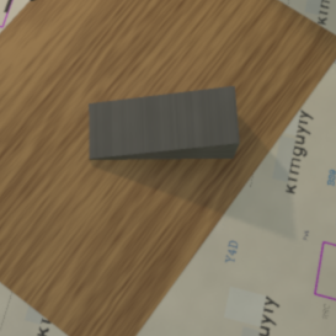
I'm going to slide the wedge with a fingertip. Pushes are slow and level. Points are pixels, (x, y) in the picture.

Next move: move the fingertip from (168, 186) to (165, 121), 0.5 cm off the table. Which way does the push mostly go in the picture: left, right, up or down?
up

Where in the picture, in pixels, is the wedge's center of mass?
(181, 125)

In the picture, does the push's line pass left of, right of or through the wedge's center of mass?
Left of it

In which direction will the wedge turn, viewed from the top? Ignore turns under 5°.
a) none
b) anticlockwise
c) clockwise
c
